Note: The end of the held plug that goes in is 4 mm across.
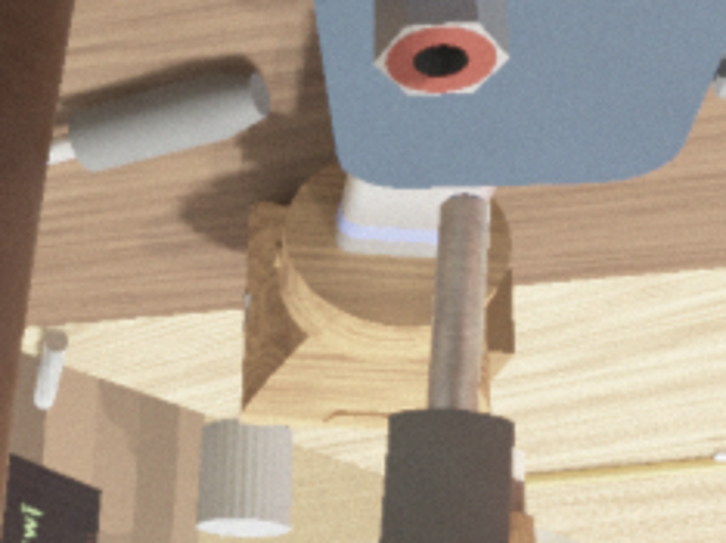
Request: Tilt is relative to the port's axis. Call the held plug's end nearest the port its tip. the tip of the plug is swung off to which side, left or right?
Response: right
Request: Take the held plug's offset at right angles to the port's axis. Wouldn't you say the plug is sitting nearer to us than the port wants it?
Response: No
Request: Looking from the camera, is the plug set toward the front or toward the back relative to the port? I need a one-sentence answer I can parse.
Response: It is set toward the back.
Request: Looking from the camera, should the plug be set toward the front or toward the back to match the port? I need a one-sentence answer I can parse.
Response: It should be set toward the front.
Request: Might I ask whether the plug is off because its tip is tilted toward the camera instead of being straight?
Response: Yes
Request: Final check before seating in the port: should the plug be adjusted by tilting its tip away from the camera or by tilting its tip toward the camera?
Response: It should be adjusted by tilting its tip 5° away from the camera.
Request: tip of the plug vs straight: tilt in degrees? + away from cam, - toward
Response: -5°
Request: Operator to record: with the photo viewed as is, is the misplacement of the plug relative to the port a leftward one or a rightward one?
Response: Rightward
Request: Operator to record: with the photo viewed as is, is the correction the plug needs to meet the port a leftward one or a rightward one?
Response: Leftward
